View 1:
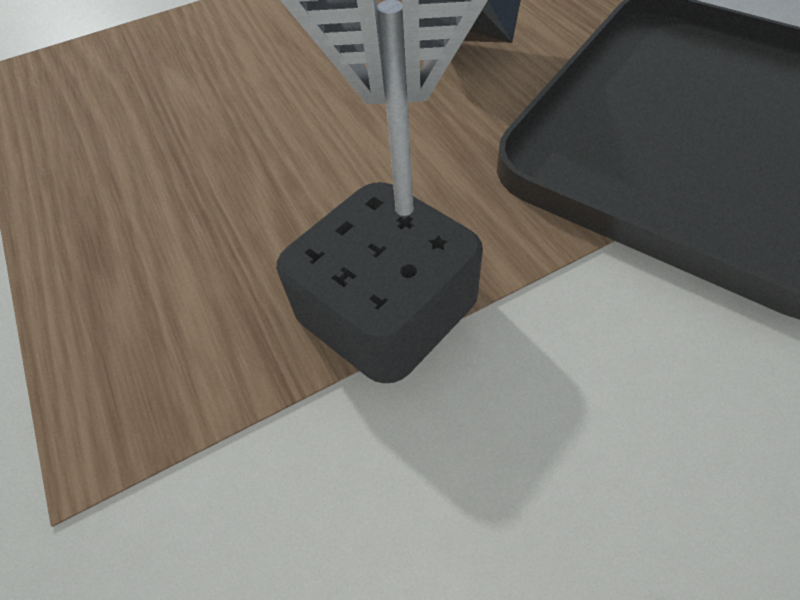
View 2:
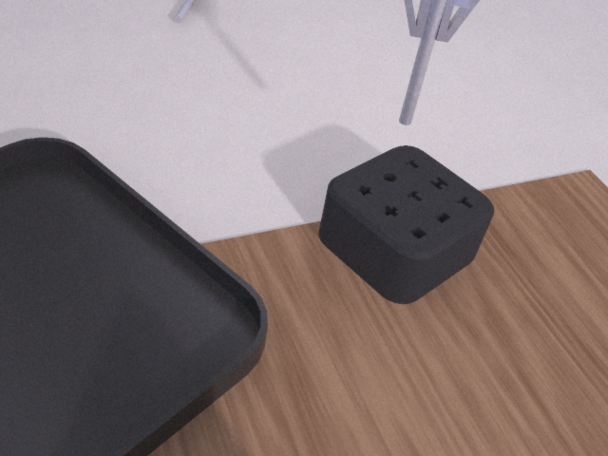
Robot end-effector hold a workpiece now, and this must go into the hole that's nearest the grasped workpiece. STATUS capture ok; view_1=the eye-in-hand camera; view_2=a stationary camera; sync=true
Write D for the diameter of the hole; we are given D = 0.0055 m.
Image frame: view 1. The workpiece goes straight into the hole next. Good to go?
Yes. It's lined up and straight, so guide it straight in.
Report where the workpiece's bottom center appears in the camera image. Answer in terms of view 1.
[404, 209]
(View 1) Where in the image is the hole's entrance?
[408, 270]
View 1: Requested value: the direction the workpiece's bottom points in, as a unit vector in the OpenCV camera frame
[0.05, 0.55, 0.83]
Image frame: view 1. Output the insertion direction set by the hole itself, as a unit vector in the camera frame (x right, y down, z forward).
[0.05, 0.55, 0.83]
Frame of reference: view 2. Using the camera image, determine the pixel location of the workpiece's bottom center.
[405, 121]
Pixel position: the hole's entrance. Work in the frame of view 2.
[389, 177]
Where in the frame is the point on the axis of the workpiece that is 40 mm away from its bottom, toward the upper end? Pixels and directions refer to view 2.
[430, 29]
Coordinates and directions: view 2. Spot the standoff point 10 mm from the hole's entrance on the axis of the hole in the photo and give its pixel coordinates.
[394, 158]
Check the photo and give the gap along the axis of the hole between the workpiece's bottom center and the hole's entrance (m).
0.0290 m
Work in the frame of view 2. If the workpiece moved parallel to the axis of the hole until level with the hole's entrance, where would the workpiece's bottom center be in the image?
[389, 176]
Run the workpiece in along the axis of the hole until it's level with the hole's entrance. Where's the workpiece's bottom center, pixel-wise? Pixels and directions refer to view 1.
[408, 271]
